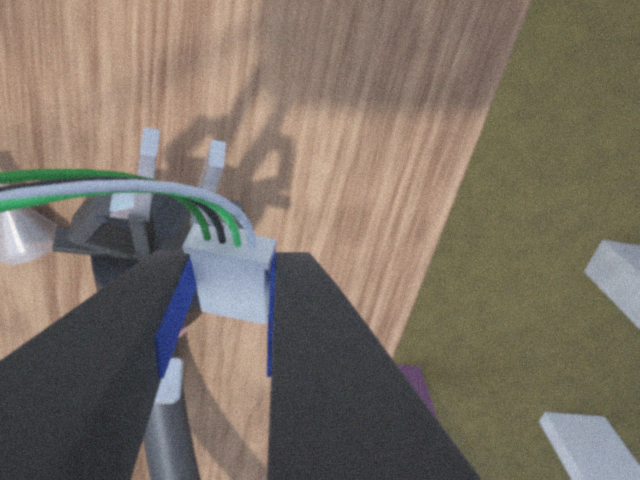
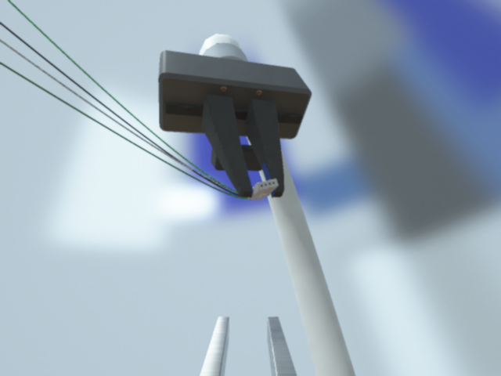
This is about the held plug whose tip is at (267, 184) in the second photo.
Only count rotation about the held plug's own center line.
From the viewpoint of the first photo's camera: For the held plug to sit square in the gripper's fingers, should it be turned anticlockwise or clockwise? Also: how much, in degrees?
13° anticlockwise
